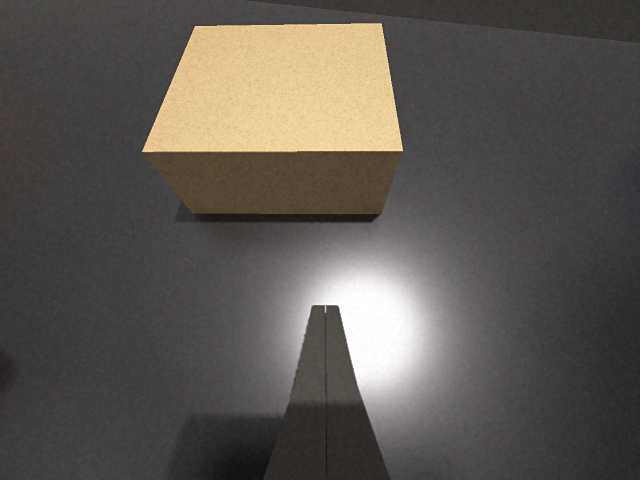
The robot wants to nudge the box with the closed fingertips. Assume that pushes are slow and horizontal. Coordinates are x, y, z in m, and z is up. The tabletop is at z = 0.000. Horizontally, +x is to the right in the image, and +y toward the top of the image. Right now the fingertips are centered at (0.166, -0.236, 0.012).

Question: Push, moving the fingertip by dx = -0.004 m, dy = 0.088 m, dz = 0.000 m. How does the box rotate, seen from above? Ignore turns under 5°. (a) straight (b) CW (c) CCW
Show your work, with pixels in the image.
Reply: The push goes from (325, 309) to (317, 156).
In the image, it goes mostly up.
The center of mass is at (286, 118). Projected to the push's height, it's at (289, 135).
The push's line passes right of the center of mass.
Pushing up, right of the center of mass, turns it counterclockwise.
Answer: c
